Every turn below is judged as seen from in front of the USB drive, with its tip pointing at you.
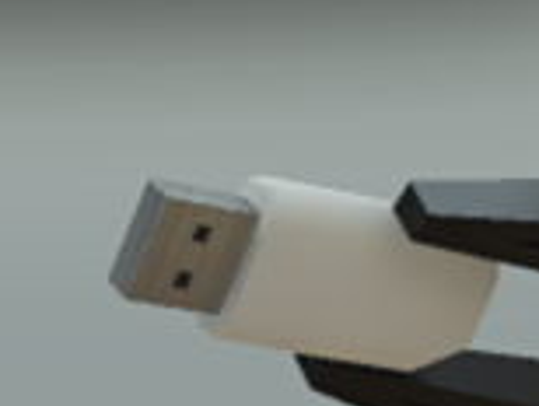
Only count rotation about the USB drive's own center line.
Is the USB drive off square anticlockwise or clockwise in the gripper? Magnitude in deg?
anticlockwise, 15 degrees
